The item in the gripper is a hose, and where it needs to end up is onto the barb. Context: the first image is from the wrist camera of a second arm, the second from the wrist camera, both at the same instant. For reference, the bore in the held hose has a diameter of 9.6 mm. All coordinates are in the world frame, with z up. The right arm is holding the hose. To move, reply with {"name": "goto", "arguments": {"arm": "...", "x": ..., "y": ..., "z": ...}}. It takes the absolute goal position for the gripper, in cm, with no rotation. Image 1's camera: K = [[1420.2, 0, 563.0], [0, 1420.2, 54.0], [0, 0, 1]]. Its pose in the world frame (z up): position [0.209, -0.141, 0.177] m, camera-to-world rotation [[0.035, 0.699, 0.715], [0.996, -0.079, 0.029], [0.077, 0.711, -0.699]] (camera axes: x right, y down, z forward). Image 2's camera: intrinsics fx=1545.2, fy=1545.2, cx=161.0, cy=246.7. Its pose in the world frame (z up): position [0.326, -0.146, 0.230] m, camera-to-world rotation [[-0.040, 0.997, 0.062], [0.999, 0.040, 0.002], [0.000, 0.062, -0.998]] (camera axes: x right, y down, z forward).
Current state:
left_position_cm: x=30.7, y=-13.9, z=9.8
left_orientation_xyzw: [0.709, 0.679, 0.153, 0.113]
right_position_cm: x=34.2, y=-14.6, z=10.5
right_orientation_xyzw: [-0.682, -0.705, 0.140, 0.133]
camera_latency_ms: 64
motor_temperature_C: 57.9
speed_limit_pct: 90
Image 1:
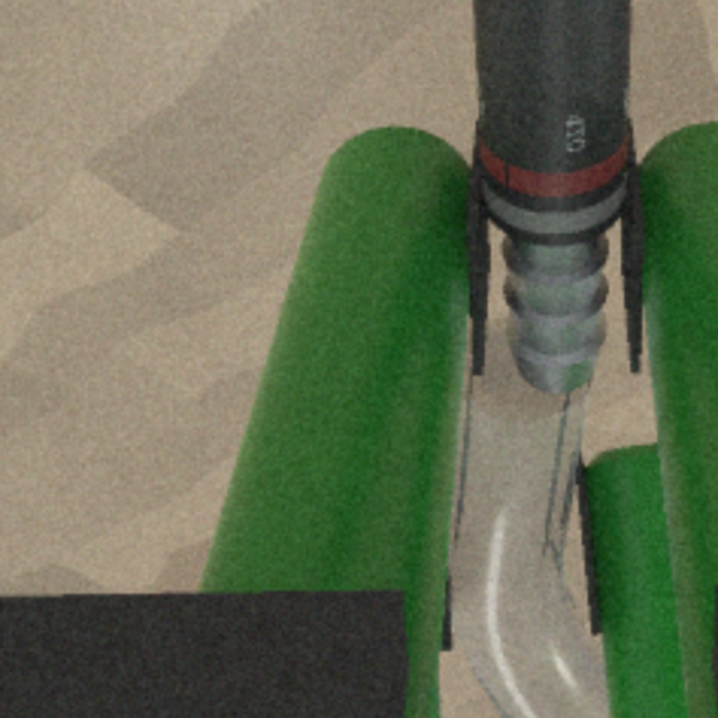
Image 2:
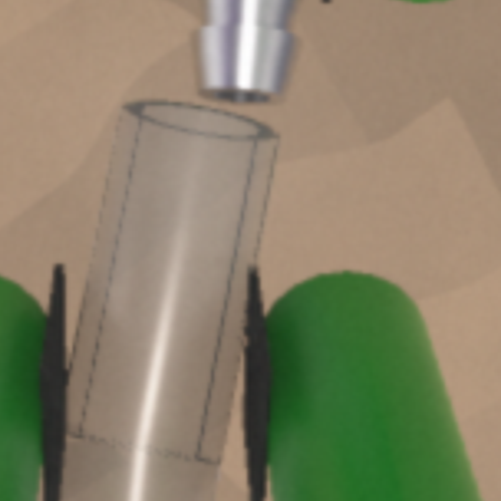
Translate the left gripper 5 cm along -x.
{"name": "goto", "arguments": {"arm": "left", "x": 25.7, "y": -13.9, "z": 9.8}}
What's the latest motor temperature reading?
57.9 C
